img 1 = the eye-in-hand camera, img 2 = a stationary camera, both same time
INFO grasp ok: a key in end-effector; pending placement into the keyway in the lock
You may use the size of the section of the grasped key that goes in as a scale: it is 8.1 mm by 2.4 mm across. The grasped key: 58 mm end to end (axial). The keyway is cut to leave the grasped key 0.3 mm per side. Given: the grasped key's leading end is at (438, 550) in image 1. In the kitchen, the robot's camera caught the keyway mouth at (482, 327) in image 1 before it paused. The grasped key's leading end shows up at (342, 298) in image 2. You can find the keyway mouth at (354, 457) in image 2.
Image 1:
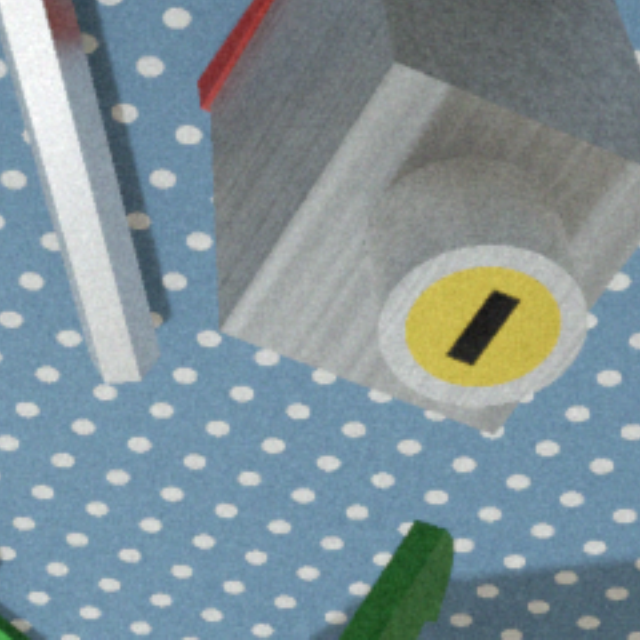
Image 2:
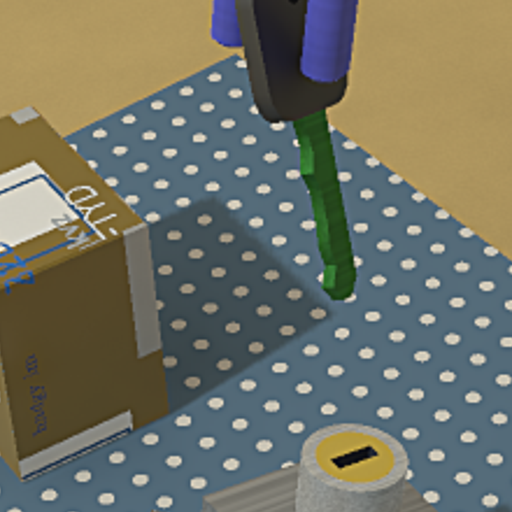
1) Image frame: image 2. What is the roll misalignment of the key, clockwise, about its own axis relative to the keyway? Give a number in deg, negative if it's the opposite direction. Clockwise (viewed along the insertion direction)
-25.9
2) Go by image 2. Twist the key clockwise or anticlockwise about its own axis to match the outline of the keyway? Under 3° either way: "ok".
Clockwise
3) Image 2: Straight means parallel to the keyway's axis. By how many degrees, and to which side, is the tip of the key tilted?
17.9° to the right
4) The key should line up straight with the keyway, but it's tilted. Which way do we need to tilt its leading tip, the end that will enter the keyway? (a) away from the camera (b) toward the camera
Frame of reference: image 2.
a
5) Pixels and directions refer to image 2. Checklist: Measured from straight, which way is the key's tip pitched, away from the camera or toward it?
The tip is pitched 23.9° toward the camera.
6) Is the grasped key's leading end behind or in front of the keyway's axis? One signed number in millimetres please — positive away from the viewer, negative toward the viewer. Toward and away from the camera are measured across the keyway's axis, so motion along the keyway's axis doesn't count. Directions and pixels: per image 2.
6.5
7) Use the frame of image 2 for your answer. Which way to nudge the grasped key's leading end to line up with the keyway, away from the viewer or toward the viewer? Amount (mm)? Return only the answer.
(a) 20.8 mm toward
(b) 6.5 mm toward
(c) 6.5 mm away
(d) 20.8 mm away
b
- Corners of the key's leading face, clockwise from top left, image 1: (425, 531), (455, 541), (452, 569), (422, 559)
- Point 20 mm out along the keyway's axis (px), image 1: (519, 494)
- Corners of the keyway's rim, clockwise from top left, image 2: (329, 459), (370, 445), (379, 454), (339, 469)
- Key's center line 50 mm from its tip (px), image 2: (287, 8)
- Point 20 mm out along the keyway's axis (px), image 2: (367, 367)
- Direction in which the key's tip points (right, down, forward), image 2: [0.19, 0.95, 0.24]
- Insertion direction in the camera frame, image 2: [-0.10, 0.78, 0.62]
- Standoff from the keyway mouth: 29.0 mm
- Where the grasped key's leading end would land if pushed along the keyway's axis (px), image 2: (325, 430)
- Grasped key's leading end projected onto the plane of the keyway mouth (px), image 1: (397, 297)
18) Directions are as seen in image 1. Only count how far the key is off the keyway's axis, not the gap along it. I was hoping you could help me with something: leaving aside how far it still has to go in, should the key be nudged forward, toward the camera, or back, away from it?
back
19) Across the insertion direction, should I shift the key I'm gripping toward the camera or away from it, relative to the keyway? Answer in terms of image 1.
I should shift it away from the camera.
